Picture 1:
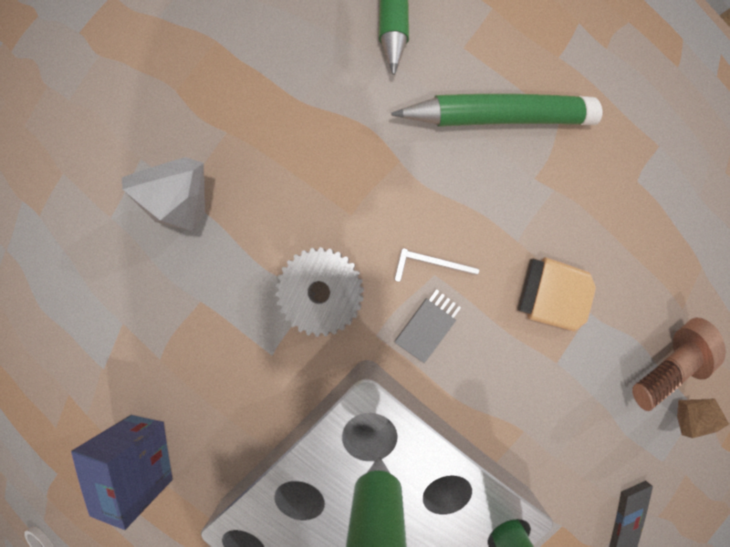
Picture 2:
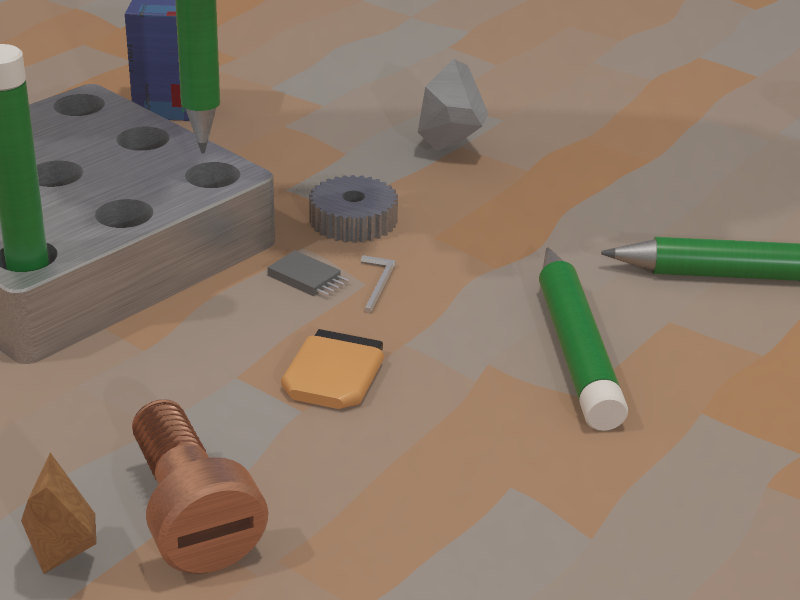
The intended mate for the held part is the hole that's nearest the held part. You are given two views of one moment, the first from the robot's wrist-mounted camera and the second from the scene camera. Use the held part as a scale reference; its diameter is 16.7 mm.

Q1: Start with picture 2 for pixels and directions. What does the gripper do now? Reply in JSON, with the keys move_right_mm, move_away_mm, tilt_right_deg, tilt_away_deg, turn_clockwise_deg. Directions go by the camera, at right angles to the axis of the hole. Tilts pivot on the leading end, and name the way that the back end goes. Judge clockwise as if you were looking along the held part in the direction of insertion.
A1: {"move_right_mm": 3.7, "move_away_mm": 3.2, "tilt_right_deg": 0, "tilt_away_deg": -2, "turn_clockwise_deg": 0}
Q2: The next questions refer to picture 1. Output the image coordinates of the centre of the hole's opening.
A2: (369, 438)
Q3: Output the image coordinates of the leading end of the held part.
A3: (379, 458)
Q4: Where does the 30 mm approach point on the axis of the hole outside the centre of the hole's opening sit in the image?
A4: (369, 473)
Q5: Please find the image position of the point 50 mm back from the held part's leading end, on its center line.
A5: (376, 538)
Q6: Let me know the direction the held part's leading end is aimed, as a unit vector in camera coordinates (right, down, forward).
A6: [0.04, 0.00, 1.00]
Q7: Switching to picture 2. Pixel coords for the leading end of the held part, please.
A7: (203, 152)
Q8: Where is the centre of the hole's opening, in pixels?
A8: (212, 174)
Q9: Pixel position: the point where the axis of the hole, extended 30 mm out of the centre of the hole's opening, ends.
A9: (209, 113)
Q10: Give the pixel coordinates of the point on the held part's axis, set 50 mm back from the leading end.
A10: (197, 44)
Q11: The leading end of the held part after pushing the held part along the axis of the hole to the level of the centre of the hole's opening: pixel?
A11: (204, 178)
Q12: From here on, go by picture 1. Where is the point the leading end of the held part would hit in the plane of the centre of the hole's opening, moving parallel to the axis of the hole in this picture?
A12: (378, 444)
